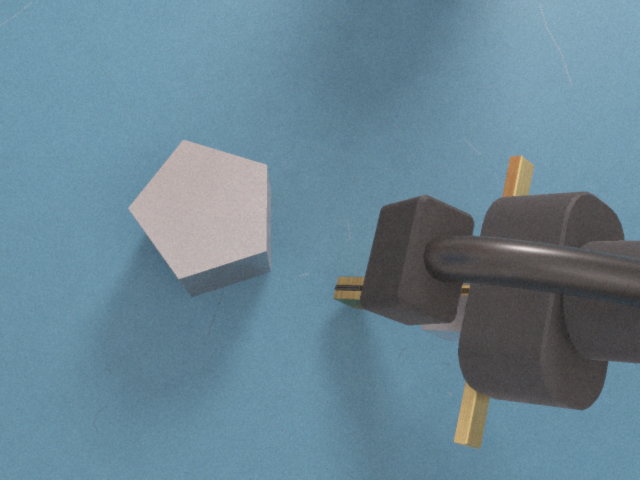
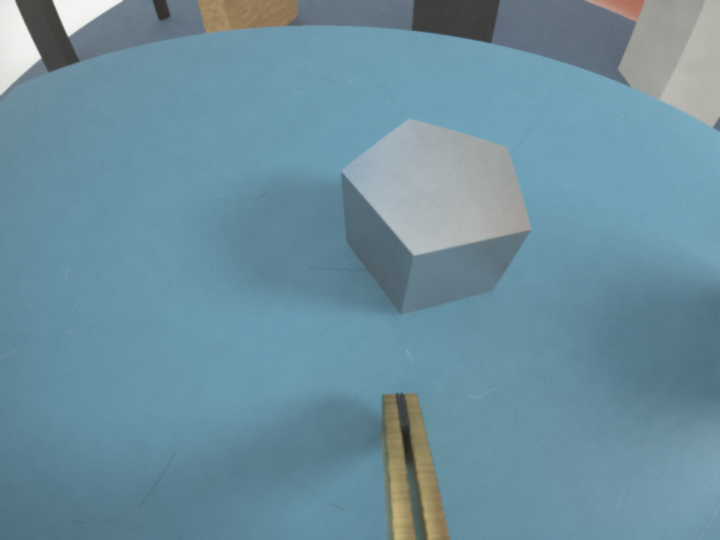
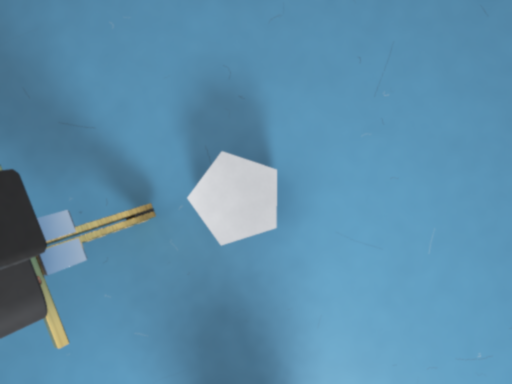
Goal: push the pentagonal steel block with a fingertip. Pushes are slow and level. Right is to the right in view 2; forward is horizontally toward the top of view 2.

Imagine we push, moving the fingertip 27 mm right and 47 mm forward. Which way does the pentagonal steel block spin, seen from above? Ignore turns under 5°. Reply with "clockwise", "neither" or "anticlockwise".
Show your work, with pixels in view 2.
The push goes from (398, 413) to (468, 276).
In view 2, it goes mostly up.
The center of mass is at (433, 215). Projected to the push's height, it's at (428, 235).
The push's line passes right of the center of mass.
Pushing up, right of the center of mass, turns it counterclockwise.
Answer: anticlockwise

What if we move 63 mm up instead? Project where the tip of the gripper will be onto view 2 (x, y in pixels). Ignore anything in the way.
(441, 353)

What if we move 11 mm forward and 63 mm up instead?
(434, 281)
